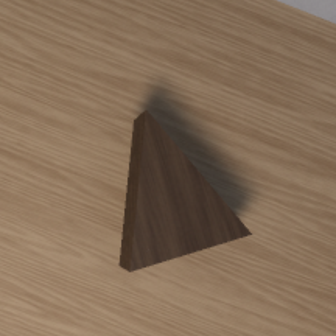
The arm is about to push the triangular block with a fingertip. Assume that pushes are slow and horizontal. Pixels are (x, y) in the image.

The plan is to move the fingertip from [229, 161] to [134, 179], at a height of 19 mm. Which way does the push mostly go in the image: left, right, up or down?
left

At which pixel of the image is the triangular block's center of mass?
[167, 205]

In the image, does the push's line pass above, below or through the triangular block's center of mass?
Above it

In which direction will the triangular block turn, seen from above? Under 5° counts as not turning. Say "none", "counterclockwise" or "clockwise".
counterclockwise
